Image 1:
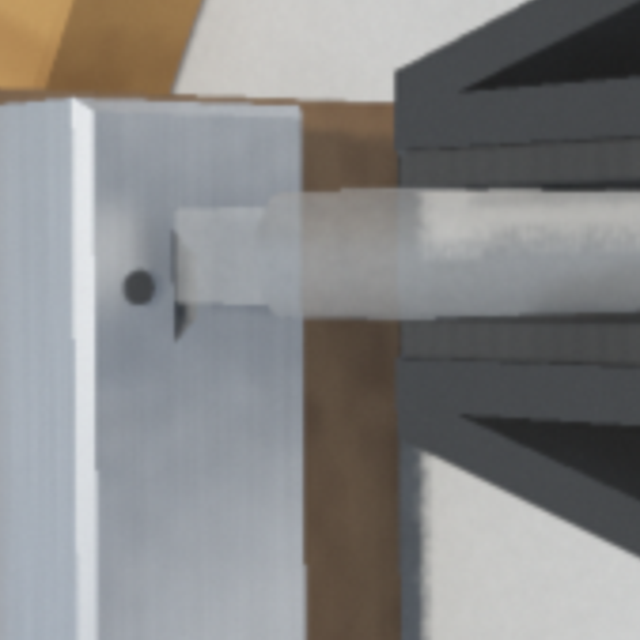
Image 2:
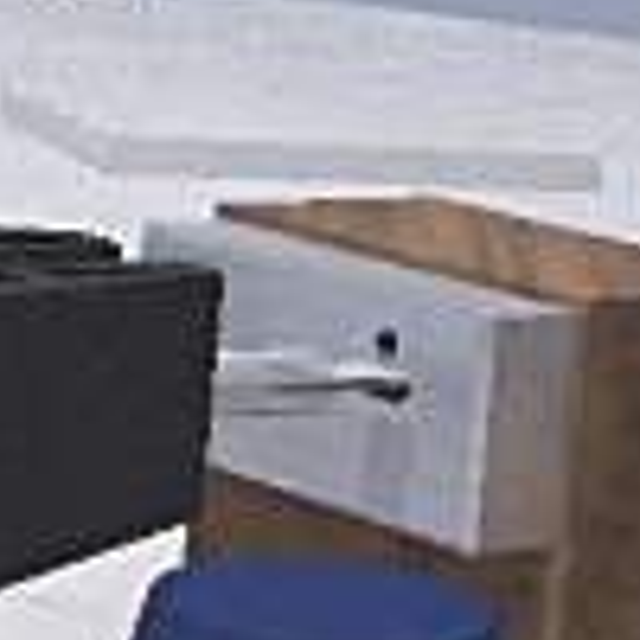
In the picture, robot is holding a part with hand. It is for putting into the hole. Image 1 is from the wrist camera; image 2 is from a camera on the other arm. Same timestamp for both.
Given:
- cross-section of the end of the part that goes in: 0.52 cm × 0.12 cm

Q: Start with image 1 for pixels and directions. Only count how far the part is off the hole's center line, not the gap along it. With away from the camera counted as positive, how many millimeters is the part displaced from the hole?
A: -1.5 mm
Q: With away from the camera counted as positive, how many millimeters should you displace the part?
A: 1.5 mm
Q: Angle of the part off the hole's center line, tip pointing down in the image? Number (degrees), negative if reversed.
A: -0.1
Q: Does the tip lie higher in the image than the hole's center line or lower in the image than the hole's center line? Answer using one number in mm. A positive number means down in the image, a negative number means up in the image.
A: -1.7
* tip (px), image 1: (183, 256)
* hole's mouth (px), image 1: (184, 286)
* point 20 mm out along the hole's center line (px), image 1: (475, 287)
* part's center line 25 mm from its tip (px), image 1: (559, 252)
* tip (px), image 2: (386, 376)
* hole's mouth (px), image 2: (384, 390)
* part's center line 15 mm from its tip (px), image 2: (233, 383)
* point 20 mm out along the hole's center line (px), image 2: (178, 407)
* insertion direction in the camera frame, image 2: [0.74, 0.05, 0.67]
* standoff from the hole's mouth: 1.5 mm
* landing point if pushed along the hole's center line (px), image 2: (401, 375)
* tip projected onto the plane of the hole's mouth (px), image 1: (164, 256)
